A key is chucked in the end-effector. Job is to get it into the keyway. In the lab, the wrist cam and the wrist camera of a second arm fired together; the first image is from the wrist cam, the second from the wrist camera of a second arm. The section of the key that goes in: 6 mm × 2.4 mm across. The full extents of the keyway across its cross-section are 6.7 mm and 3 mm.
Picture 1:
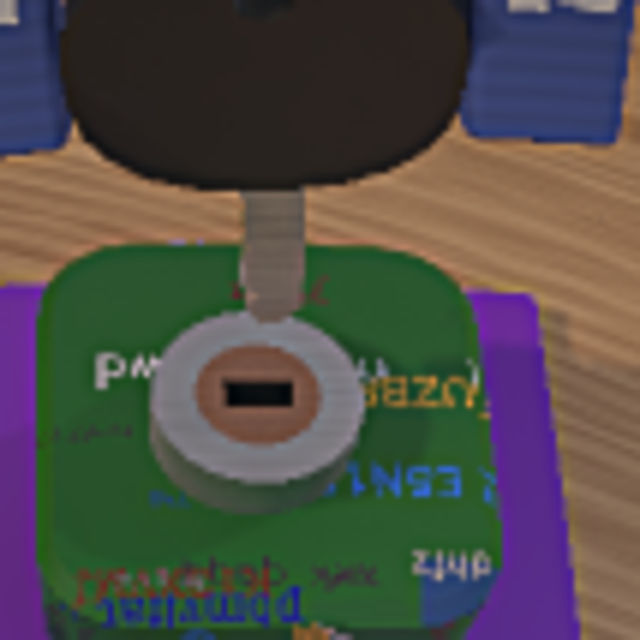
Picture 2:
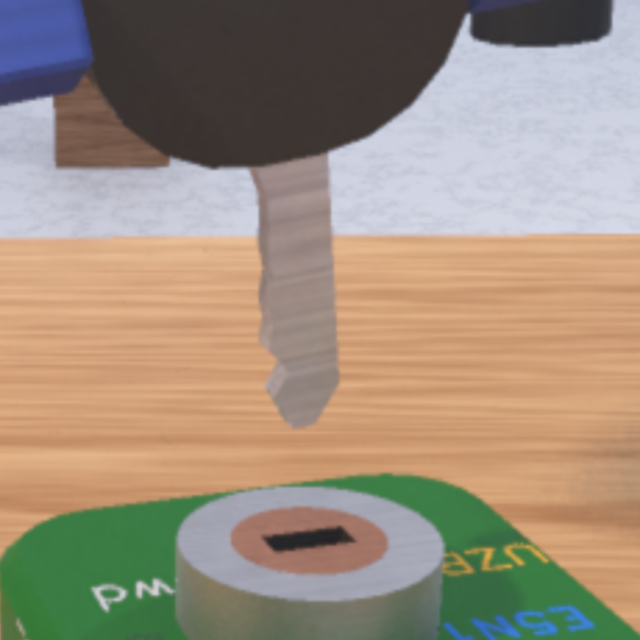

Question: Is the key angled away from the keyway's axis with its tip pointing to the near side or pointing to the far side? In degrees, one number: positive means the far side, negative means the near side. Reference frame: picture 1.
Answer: 4

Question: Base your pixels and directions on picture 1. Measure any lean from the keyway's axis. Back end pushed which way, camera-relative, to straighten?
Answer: Away from the camera.

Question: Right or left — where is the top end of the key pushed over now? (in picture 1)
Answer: It is pushed over to the left.

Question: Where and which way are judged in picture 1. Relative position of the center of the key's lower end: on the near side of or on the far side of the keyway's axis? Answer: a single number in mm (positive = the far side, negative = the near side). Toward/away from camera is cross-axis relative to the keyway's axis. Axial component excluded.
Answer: 4

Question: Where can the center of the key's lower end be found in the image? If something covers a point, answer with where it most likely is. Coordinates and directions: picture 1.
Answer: (268, 313)

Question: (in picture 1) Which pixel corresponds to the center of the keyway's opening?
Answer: (258, 393)

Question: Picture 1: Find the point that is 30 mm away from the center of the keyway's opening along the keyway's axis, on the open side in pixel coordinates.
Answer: (292, 198)

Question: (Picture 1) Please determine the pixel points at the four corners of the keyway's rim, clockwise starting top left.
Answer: (222, 381), (292, 381), (294, 406), (223, 406)

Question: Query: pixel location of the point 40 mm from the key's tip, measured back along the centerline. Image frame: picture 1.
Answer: (263, 23)

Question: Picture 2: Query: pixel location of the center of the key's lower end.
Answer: (298, 420)

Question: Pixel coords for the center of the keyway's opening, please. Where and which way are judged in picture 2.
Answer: (308, 539)

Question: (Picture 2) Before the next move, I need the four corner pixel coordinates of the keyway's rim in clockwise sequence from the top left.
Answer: (260, 537), (341, 526), (357, 542), (274, 553)

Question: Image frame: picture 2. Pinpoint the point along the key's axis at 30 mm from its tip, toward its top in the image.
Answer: (275, 39)

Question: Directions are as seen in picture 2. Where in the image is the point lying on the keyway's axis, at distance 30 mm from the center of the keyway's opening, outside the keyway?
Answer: (321, 159)

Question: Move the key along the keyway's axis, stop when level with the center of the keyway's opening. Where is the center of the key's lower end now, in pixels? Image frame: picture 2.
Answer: (295, 520)

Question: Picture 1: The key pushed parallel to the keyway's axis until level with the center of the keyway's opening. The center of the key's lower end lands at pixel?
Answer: (260, 363)
